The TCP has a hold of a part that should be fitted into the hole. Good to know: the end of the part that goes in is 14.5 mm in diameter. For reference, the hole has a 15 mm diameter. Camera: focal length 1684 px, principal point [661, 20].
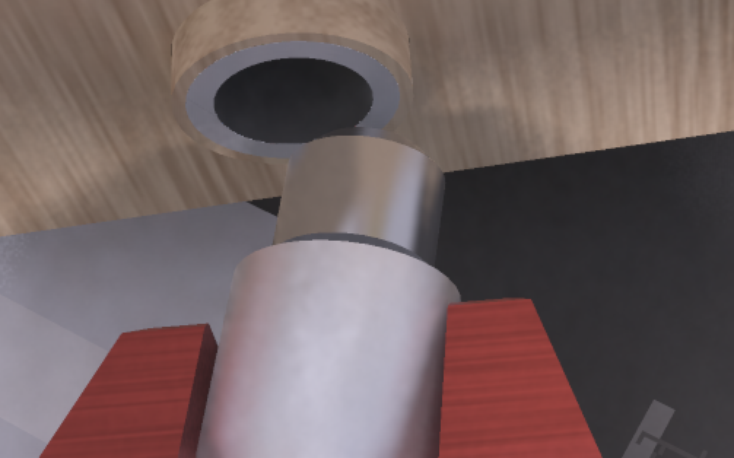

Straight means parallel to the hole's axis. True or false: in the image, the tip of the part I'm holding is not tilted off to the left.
True
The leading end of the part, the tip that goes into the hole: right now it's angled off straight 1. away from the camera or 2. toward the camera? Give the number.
2
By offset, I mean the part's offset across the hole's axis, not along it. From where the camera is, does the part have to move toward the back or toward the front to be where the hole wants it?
back
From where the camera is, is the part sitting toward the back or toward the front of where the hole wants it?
front
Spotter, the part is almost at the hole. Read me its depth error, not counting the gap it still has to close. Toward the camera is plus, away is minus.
+1.7 mm
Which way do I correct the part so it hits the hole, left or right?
left
